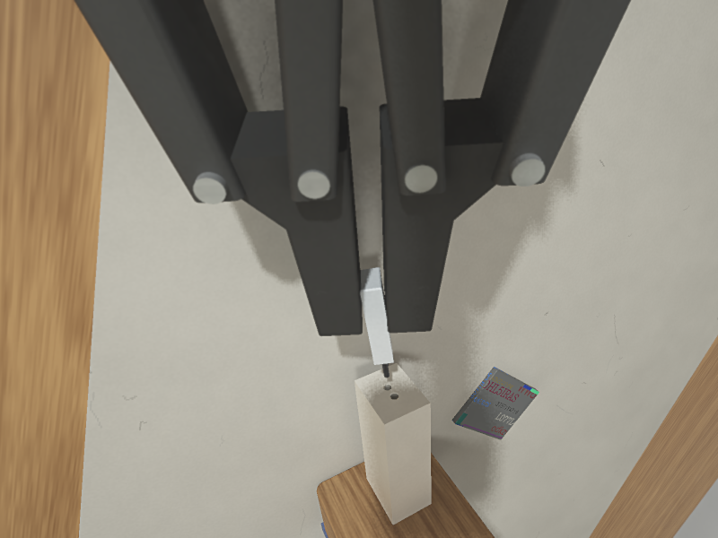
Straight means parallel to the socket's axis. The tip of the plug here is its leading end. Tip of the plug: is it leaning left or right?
Right.
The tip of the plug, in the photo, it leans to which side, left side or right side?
right
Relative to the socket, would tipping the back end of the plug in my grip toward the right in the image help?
Yes
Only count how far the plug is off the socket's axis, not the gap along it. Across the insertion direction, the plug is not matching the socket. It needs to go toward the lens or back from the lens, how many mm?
Toward the lens, 0.7 mm.
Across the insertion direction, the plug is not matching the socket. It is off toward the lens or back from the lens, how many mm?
Back from the lens, 0.7 mm.
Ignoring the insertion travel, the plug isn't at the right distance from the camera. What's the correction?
Bring it closer to the camera.
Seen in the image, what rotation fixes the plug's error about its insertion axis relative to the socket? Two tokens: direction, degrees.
anticlockwise 26
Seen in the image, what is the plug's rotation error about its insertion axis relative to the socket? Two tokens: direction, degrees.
clockwise 26
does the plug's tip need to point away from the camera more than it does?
no
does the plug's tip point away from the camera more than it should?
yes
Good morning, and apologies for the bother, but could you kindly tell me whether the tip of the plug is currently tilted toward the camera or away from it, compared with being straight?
Away
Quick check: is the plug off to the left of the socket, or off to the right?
It's off to the left.
